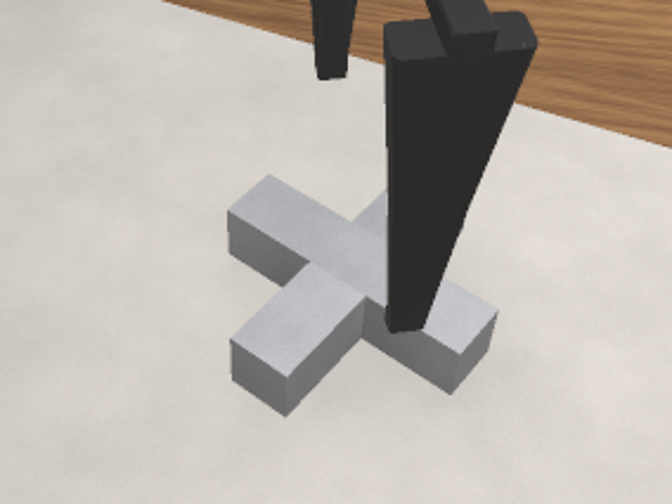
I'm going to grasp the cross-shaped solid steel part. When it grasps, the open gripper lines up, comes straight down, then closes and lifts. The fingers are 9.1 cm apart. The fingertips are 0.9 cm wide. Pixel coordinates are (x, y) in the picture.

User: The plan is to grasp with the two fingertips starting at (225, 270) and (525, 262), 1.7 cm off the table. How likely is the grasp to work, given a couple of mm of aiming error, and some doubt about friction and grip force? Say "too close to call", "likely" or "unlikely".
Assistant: likely
